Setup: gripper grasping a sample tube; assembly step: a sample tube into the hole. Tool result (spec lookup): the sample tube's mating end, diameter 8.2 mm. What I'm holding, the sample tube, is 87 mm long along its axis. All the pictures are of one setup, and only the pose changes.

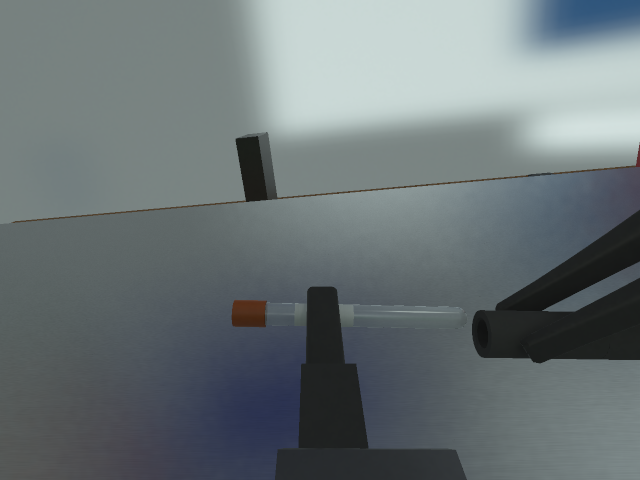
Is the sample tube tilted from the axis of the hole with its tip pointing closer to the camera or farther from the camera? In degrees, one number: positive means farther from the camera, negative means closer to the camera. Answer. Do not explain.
+1
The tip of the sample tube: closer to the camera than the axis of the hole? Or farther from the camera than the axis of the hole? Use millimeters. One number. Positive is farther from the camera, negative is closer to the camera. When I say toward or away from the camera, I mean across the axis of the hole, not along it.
+7.0
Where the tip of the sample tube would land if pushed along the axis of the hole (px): (472,318)
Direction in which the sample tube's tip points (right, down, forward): [1.00, 0.03, 0.02]
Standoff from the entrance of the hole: 2.3 mm

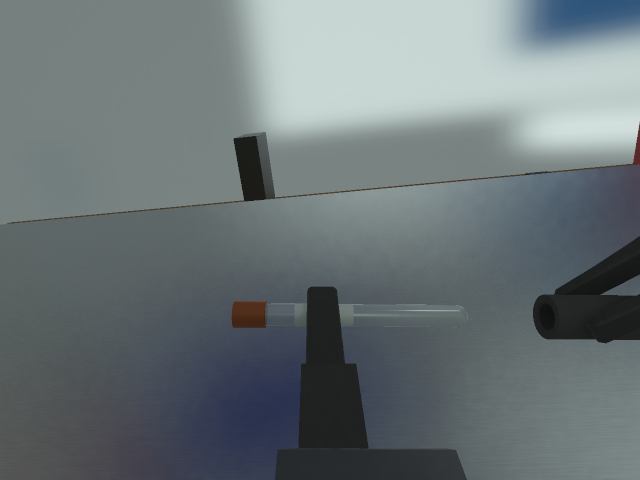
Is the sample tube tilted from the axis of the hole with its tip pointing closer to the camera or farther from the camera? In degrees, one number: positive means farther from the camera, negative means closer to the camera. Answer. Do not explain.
0
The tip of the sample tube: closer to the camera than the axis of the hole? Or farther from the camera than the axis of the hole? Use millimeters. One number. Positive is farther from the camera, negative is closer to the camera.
0.0
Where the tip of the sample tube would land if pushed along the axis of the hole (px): (545,316)
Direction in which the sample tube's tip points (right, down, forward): [1.00, 0.01, 0.01]
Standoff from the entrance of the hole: 29.7 mm

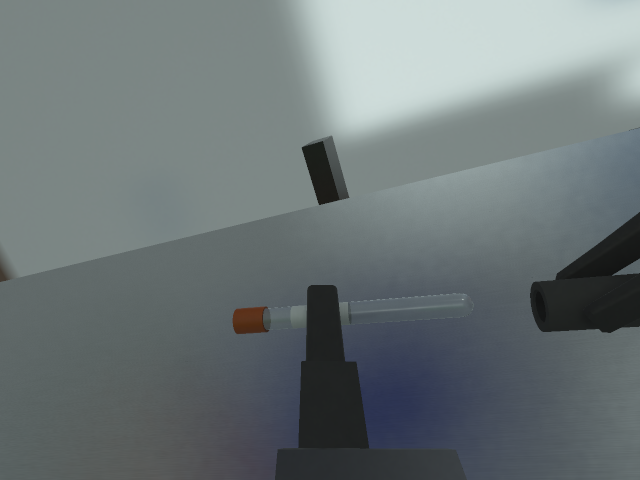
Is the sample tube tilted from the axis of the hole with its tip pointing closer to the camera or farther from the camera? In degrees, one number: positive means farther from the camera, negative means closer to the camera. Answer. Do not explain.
0
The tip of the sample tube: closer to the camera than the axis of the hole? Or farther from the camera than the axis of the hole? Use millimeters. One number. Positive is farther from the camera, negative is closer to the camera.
+1.5
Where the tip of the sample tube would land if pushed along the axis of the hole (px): (536,299)
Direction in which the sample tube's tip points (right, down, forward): [0.97, -0.11, -0.20]
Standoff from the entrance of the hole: 20.2 mm

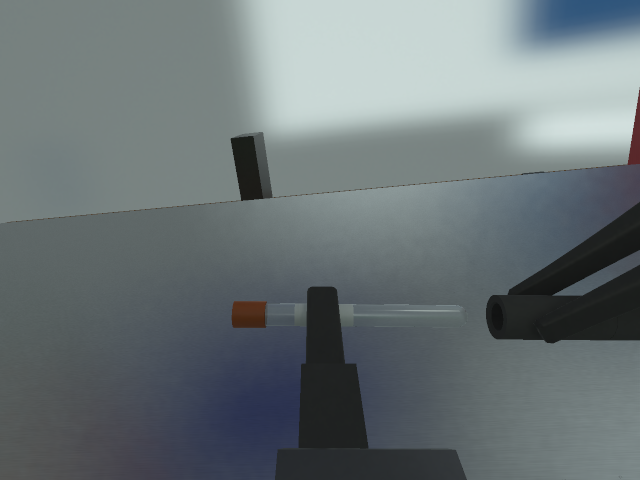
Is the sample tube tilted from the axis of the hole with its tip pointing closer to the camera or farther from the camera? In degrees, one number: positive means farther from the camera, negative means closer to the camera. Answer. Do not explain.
0
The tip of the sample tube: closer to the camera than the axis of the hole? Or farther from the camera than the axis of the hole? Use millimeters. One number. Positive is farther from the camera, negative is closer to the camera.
+0.2
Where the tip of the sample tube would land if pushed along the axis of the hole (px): (495,316)
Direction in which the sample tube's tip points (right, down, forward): [1.00, 0.01, 0.02]
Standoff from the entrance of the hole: 10.9 mm

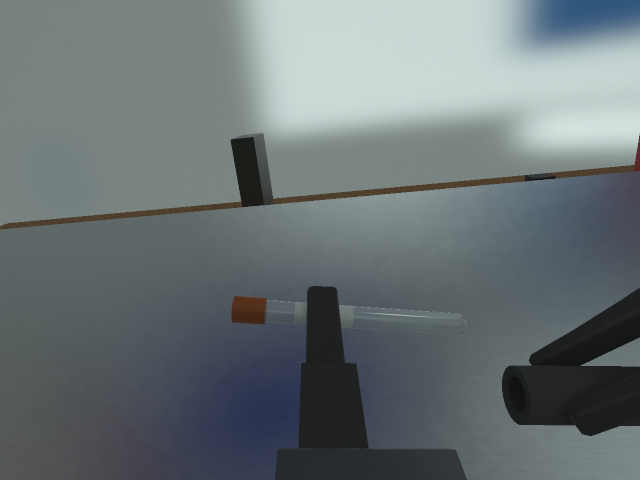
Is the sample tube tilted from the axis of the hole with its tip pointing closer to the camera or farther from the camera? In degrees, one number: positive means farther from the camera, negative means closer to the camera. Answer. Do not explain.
+2
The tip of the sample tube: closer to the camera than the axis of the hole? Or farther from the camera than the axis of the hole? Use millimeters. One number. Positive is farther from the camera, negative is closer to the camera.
+26.2
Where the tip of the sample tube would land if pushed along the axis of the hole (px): (472,324)
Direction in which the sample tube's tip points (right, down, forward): [1.00, 0.07, 0.03]
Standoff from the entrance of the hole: 2.7 mm

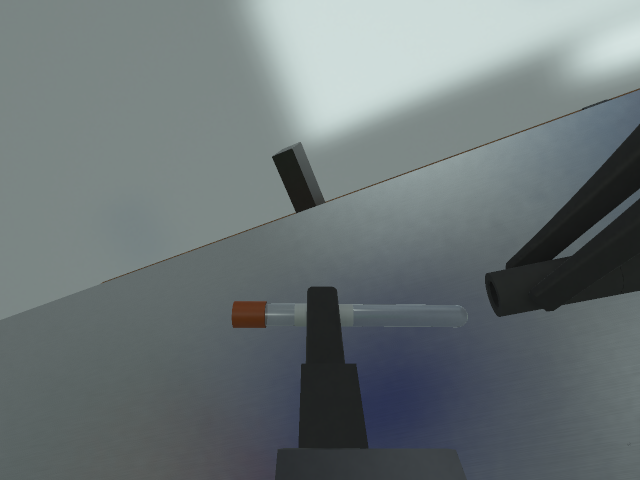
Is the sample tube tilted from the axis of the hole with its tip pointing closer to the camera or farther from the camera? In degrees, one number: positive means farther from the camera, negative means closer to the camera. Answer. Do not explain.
+12
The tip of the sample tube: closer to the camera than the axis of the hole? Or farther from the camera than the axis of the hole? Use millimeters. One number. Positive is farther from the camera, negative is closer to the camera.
+1.2
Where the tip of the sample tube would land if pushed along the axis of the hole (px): (496,310)
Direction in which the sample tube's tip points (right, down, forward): [1.00, 0.01, 0.01]
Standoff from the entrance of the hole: 10.8 mm

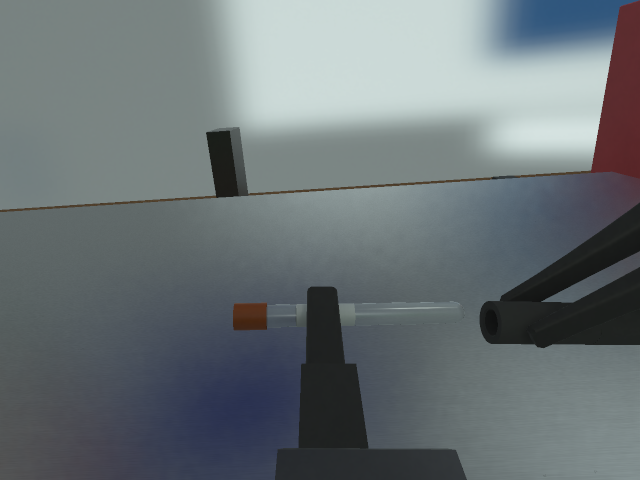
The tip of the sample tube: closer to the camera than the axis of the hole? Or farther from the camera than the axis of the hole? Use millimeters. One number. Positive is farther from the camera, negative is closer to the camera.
-2.5
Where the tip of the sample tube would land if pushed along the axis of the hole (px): (492,312)
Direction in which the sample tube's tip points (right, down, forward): [1.00, 0.00, 0.09]
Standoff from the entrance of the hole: 11.7 mm

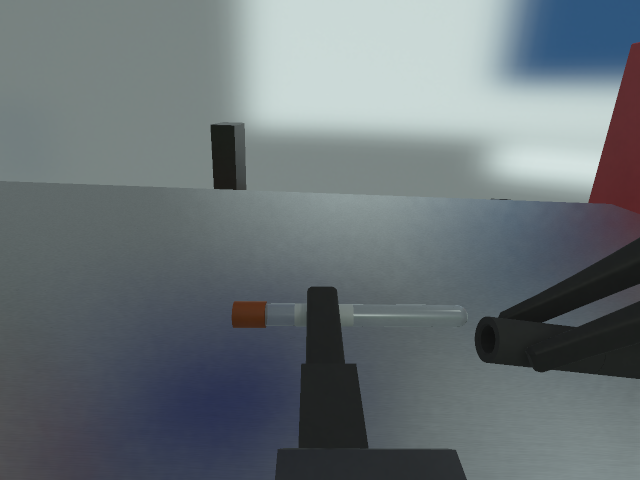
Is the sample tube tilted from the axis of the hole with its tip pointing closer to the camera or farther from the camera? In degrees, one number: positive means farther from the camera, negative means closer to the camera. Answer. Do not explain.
-6
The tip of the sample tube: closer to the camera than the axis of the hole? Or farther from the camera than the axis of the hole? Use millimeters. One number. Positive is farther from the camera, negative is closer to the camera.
+3.8
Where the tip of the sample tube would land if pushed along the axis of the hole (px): (481,317)
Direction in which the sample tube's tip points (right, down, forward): [1.00, 0.01, 0.01]
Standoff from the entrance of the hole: 5.9 mm
